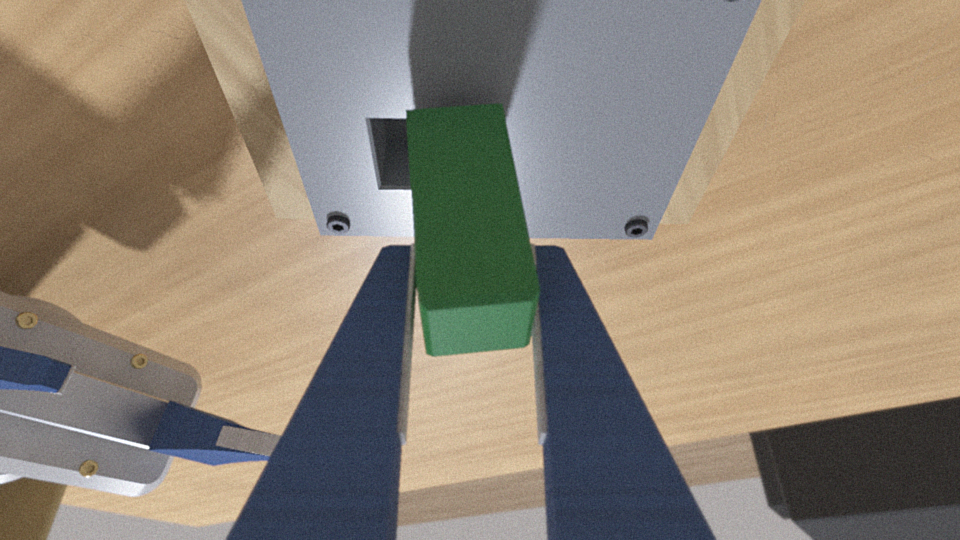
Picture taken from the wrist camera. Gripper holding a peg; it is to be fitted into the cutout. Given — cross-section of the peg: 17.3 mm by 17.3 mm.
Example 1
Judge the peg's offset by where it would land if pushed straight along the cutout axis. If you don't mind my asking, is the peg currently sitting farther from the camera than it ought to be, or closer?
closer
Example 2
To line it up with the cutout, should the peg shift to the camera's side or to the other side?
the other side
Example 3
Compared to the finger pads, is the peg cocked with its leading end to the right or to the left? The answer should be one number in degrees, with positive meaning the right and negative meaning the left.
-6
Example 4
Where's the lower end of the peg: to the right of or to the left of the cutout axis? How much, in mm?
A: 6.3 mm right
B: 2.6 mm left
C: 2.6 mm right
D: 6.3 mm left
A
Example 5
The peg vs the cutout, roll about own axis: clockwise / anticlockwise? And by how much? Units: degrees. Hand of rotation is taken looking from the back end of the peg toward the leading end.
Anticlockwise, 1°
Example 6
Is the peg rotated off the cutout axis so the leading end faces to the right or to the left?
Left
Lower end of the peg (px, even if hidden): (454, 137)
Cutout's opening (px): (422, 157)
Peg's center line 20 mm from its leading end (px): (465, 219)
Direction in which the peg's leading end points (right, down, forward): [-0.11, -0.83, 0.55]
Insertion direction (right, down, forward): [0.00, -0.83, 0.55]
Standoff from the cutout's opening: 4.6 mm
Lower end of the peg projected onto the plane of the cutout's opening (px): (455, 121)
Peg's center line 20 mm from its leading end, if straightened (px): (452, 220)
